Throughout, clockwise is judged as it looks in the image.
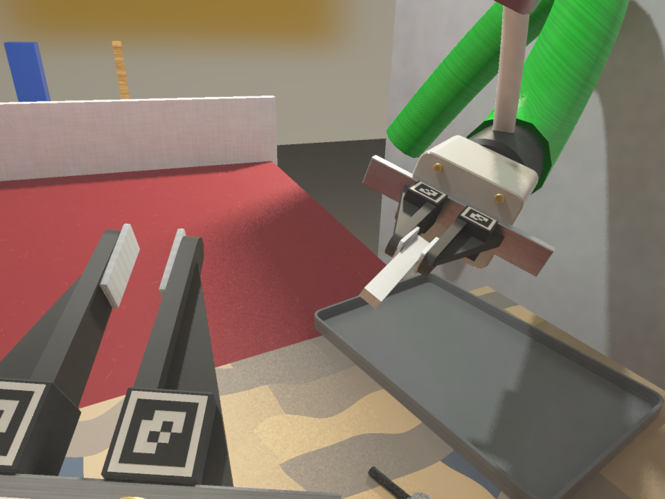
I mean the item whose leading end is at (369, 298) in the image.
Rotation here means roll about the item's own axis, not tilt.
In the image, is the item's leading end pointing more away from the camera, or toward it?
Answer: Toward
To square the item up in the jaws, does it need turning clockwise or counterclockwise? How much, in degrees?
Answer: 10° counterclockwise
